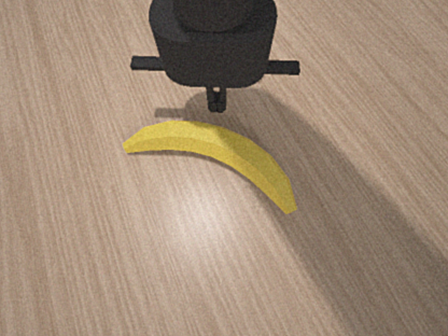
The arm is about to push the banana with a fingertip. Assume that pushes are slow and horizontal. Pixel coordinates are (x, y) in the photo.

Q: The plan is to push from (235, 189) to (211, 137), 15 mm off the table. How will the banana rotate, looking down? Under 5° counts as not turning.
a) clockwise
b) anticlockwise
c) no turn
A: b
